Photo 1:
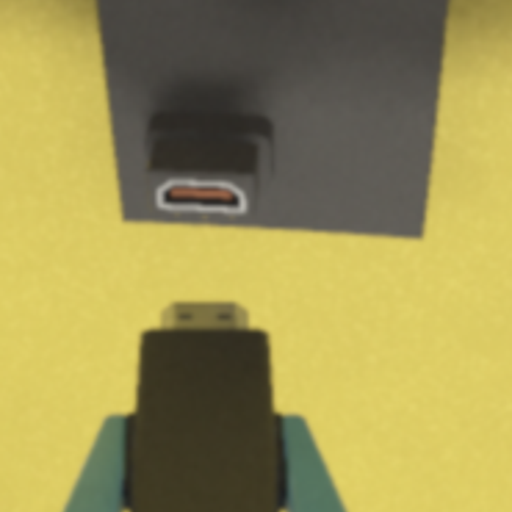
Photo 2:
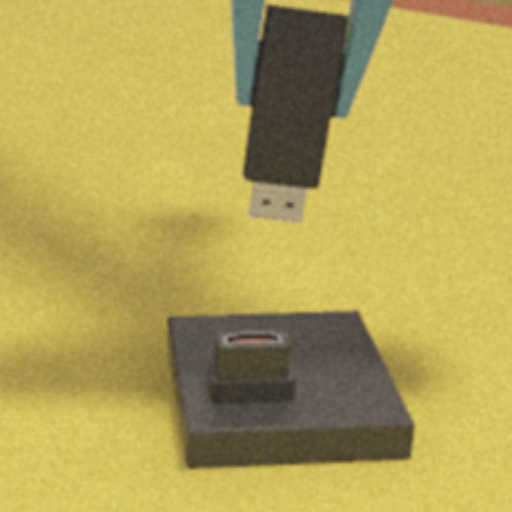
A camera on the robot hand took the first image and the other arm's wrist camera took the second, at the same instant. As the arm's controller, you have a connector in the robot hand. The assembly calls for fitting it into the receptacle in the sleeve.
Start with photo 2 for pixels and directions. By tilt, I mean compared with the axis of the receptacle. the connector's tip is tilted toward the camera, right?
yes

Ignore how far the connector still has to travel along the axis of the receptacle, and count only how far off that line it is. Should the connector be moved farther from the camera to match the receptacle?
No

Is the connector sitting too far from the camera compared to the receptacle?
Yes

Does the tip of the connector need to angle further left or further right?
Further right

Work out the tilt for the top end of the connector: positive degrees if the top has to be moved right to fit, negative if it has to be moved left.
-7°
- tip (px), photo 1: (204, 311)
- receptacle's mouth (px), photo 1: (200, 195)
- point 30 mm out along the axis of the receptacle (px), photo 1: (176, 309)
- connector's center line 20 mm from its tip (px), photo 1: (204, 394)
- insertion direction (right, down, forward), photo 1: [0.13, -0.78, 0.61]
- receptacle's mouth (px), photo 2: (252, 337)
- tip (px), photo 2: (274, 218)
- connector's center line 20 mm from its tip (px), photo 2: (287, 138)
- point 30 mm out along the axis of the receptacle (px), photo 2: (255, 230)
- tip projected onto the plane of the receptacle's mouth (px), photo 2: (269, 334)
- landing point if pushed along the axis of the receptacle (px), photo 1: (228, 188)

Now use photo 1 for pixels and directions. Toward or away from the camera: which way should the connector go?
Away from the camera

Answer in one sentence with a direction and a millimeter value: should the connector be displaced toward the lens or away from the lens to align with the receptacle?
It should be displaced 3.1 mm away from the lens.

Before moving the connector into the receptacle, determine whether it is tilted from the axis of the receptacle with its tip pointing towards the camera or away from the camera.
away

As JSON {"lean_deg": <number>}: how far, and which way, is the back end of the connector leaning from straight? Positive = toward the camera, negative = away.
{"lean_deg": 8}
